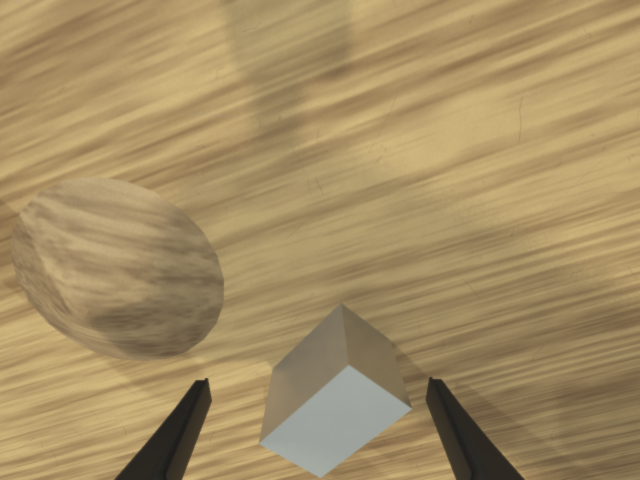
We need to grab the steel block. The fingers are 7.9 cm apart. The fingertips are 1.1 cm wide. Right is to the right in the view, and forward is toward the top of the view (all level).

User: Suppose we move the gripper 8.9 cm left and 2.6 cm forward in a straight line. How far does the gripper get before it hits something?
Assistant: About 1.2 cm
